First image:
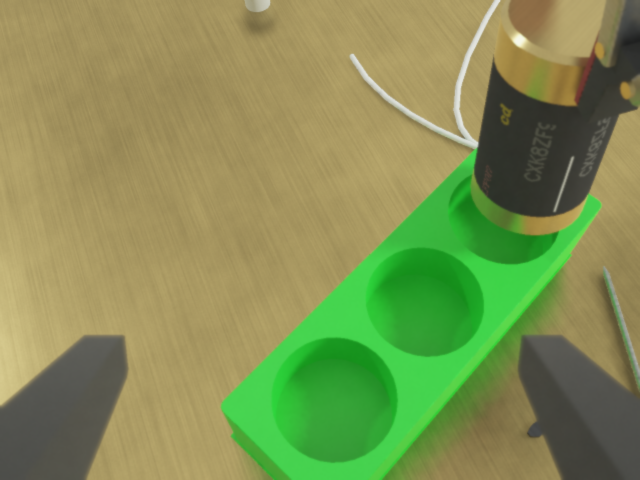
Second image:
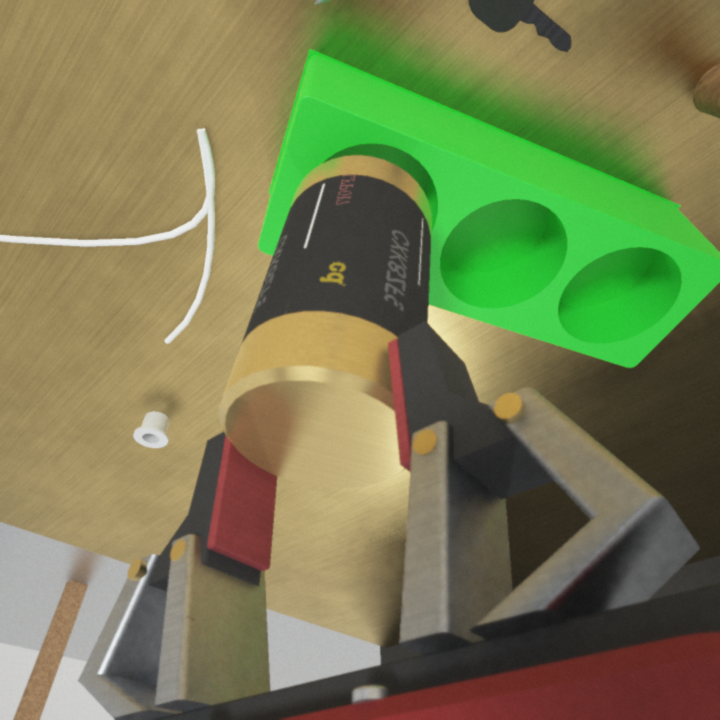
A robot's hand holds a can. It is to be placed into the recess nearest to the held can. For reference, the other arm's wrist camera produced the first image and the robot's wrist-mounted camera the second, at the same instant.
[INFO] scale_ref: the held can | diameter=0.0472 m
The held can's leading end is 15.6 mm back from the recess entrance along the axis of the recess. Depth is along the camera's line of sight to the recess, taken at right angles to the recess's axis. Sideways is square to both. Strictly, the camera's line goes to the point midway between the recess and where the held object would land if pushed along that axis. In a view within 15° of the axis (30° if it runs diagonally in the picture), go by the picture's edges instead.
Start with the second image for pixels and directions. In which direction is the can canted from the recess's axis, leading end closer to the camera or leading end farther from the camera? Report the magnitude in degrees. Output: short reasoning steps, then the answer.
Leading end at [361, 218]
50 mm back along its center line: [342, 320]
If it were straight, that would be at [364, 307]
The difference has a component of 13.6 px farther from the camera
At about 2.91 px/mm, that's 13.6 / 2.91 = 4.7 mm
Its tail end leans asin(4.7 / 50) = 5° that way, so its leading end points closer to the camera
Answer: Closer, 5°
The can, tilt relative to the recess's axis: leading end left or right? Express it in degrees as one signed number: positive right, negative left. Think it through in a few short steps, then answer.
Leading end at [361, 218]
50 mm back along its center line: [342, 320]
If it were straight, that would be at [364, 307]
The difference has a component of 23.2 px left
At about 3.66 px/mm, that's 23.2 / 3.66 = 6.3 mm
Its tail end leans asin(6.3 / 50) = 7° that way, so its leading end points right
Answer: 7
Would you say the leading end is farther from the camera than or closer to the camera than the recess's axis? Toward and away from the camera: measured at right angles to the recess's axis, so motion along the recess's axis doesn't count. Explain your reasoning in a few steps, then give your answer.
The second image: leading end at [361, 218], recess at [370, 211]
The first image: leading end at [526, 193], recess at [503, 214]
Let g be the gap along the axis, d the offset away from the second image's camera, and s the offset to the right in the second image
s ≈ -3.2 mm
In the second image it looks 2.2 mm out along the axis: 0.45 g + 0.89 d + 0.02 s = 2.2
In the first image it looks 11.8 mm out along the axis: 0.54 g - 0.12 d - 0.83 s = 11.8
Solving: g = 15.7 mm, d = -5.4 mm
Answer: Closer
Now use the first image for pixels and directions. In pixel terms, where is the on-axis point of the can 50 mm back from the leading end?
[550, 105]
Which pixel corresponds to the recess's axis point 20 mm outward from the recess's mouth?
[514, 190]
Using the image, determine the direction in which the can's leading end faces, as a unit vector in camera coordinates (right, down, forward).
[0.06, 0.60, 0.80]
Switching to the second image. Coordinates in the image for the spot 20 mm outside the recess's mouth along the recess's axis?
[372, 239]
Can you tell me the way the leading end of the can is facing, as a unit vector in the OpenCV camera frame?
[0.11, -0.74, 0.66]
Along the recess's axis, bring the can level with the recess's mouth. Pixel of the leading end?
[361, 197]
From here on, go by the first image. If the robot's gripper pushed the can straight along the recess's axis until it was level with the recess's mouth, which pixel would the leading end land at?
[517, 212]
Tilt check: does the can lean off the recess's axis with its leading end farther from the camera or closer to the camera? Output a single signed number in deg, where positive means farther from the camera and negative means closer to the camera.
-6
